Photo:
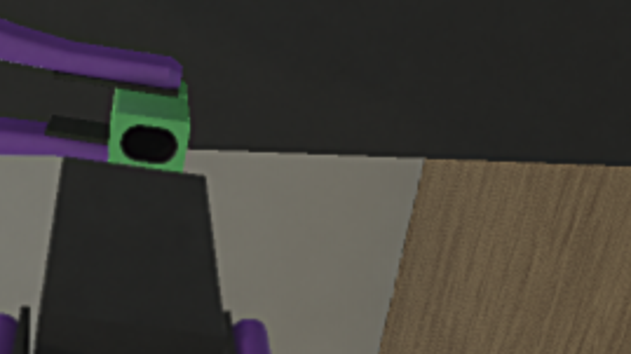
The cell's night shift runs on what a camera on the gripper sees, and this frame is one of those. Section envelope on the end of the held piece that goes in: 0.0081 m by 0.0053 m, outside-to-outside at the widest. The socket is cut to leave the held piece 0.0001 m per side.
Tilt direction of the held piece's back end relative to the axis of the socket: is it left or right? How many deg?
0°
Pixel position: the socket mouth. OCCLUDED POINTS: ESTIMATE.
[149, 144]
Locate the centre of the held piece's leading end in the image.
[128, 182]
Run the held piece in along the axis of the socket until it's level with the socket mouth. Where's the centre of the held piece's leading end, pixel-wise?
[129, 124]
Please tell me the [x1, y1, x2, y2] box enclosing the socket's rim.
[121, 126, 176, 163]
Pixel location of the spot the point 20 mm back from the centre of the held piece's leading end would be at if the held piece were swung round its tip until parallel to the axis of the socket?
[126, 238]
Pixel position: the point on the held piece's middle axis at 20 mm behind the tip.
[126, 238]
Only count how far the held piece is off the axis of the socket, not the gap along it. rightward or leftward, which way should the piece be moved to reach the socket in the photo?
rightward
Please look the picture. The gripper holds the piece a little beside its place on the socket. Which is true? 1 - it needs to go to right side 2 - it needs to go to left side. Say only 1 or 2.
1
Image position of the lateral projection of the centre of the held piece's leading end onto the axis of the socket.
[150, 204]
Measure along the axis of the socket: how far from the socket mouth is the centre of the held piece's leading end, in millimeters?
25.6 mm
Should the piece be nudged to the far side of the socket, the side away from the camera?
Yes
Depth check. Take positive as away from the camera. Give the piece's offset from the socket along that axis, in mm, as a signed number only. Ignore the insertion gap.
-3.2
